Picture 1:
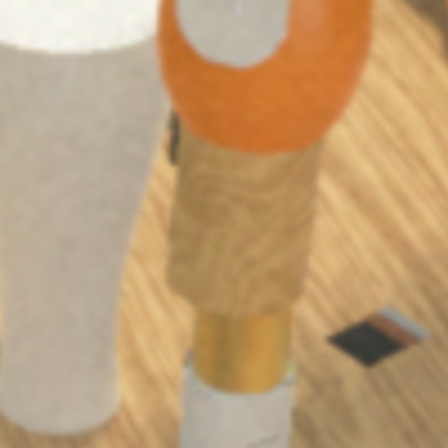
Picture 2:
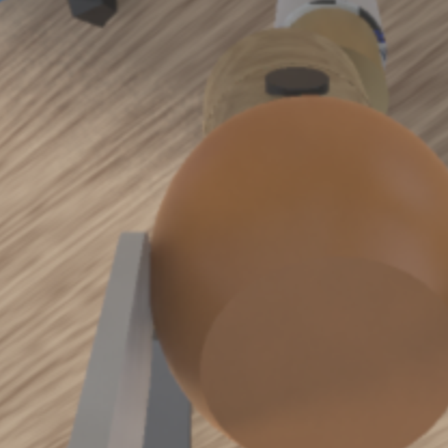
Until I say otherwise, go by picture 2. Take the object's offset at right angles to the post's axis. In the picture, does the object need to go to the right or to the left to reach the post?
It needs to go to the right.

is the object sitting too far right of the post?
no

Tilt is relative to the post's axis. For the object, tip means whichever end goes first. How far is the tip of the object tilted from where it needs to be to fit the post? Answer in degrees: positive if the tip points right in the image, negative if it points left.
-5°
